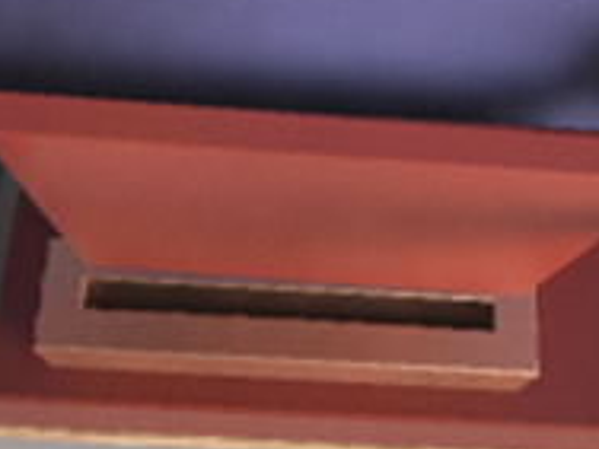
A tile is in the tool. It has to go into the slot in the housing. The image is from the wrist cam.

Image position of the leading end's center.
(306, 267)
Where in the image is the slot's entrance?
(289, 304)
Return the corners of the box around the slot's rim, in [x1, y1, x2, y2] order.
[81, 277, 494, 330]
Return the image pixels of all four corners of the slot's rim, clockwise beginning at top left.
(85, 277), (494, 300), (494, 330), (81, 308)
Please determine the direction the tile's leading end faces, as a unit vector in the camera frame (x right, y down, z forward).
[-0.04, 0.24, 0.97]
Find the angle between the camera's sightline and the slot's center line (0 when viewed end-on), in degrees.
16
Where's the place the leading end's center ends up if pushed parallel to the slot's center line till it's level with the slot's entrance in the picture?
(303, 288)
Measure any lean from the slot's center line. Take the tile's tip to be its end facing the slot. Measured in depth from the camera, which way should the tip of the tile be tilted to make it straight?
Toward the camera
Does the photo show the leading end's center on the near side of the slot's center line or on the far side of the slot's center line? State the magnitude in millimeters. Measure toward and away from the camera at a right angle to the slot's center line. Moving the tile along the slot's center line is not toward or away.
2 mm to the far side
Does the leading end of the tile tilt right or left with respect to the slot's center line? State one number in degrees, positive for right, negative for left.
-1
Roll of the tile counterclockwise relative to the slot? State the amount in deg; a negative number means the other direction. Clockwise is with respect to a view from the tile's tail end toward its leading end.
-1
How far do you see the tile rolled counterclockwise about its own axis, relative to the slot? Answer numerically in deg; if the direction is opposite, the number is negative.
-1
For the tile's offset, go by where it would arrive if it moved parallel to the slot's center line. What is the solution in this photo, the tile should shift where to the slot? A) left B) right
A
